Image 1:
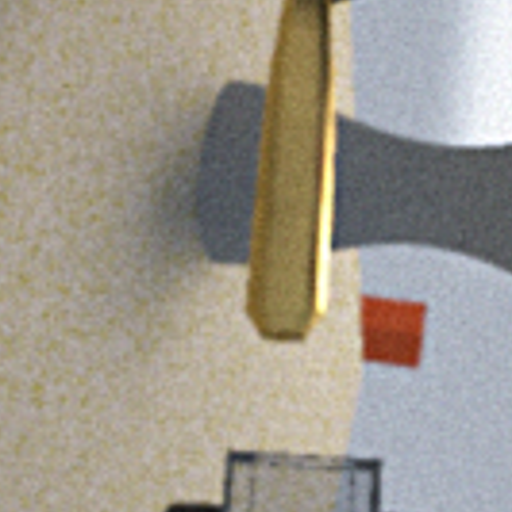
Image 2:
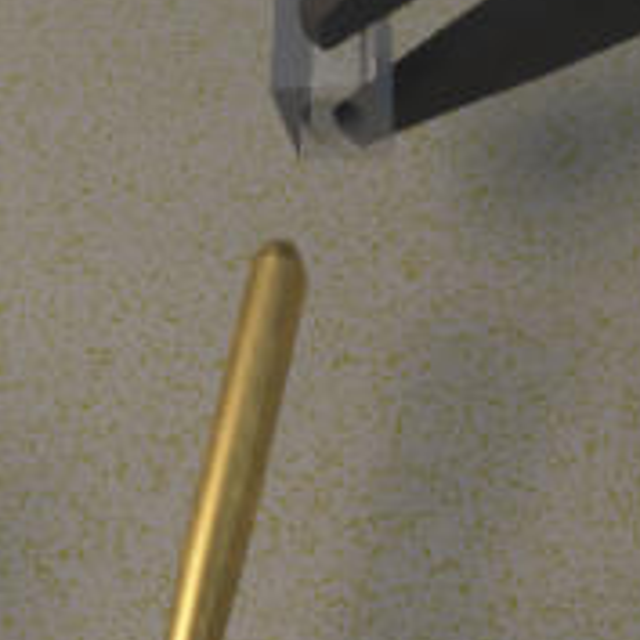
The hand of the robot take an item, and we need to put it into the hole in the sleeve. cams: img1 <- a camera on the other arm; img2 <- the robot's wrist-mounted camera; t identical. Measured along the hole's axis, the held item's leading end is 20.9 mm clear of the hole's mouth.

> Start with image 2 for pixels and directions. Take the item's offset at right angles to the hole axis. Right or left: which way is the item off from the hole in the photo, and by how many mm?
Left, 7 mm

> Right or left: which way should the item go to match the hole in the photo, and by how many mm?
Right, 7 mm

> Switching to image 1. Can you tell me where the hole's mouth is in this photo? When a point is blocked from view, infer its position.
(303, 461)

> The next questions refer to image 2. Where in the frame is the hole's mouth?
(334, 124)

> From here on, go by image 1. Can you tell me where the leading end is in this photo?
(282, 336)

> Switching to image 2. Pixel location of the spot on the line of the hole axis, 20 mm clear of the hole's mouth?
(330, 230)

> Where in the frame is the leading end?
(284, 250)

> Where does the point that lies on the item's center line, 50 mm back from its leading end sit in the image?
(213, 557)

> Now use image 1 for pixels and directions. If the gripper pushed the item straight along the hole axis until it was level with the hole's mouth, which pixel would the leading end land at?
(273, 465)

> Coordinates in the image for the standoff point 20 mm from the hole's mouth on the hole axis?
(311, 330)

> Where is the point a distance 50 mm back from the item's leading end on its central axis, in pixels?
(300, 92)

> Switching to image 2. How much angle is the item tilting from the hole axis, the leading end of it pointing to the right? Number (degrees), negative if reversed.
8

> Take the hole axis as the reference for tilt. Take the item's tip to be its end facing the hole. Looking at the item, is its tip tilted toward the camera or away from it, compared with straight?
toward

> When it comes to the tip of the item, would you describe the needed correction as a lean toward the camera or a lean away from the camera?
Away

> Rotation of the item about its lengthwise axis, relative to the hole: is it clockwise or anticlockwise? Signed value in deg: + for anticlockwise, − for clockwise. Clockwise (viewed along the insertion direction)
2

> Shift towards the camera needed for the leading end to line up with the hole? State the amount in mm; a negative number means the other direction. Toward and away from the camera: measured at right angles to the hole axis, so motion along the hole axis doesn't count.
6

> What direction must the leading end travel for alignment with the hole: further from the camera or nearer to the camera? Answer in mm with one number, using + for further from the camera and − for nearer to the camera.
-6

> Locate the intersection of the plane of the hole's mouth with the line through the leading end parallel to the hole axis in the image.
(291, 142)
